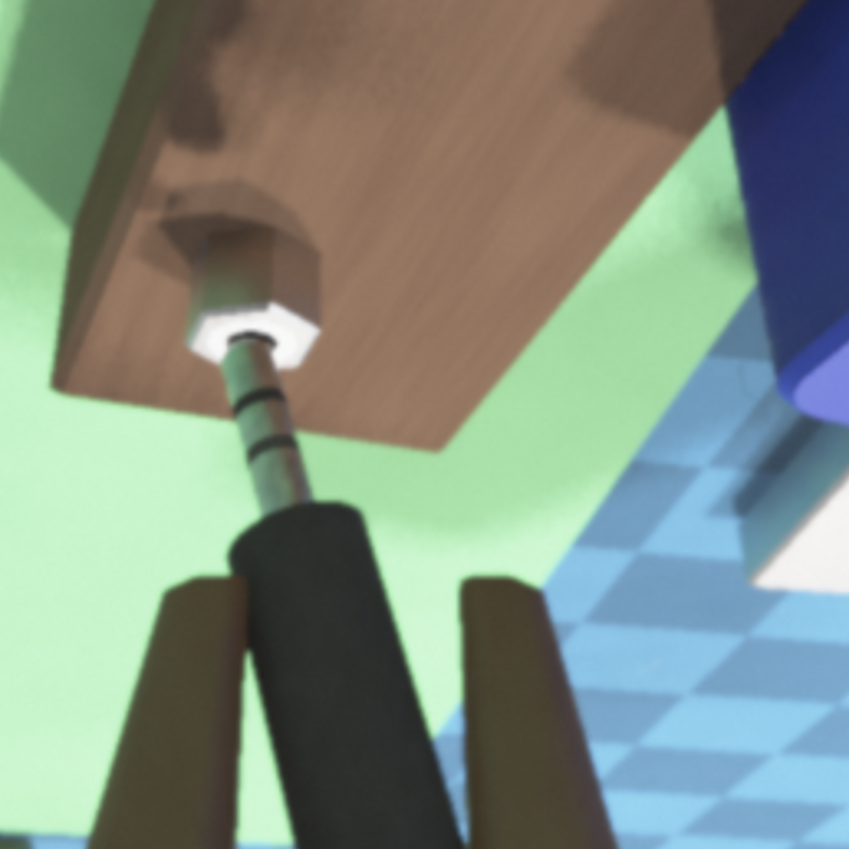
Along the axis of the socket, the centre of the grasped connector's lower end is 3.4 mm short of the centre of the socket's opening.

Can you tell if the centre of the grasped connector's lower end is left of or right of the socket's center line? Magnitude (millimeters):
0.5 mm left
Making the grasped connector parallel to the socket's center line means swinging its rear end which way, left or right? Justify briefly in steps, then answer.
Leading end at x=244, y=350
30 mm back along its center line: x=369, y=810
If it were straight, that would be at x=217, y=847
The difference has a component of 149.3 px right
At about 18.74 px/mm, that's 149.3 / 18.74 = 8.0 mm
Its rear end leans asin(8.0 / 30) = 15° that way, so its leading end points left
Final answer: left
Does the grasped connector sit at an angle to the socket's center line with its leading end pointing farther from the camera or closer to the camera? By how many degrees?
6 degrees farther
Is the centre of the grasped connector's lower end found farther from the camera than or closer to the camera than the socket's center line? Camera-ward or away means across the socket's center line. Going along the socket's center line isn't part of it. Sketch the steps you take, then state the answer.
Leading end at x=244, y=350, socket at x=251, y=342
Gap along the axis ≈ 3.4 mm
Pushed straight in, it lands at x=247, y=305
Its miss has a component of 37.3 px closer to the camera
Scale that way ≈ 7.53 px/mm
Offset = 37.3 / 7.53 = 5.0 mm
Final answer: closer
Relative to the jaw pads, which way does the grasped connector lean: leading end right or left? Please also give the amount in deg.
16 degrees left
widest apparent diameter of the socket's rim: 54 px
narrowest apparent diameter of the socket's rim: 27 px
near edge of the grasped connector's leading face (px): x=244, y=339
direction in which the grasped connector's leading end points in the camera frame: [-0.28, -0.67, 0.69]
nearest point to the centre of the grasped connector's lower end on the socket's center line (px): x=249, y=386
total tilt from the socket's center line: 16 degrees
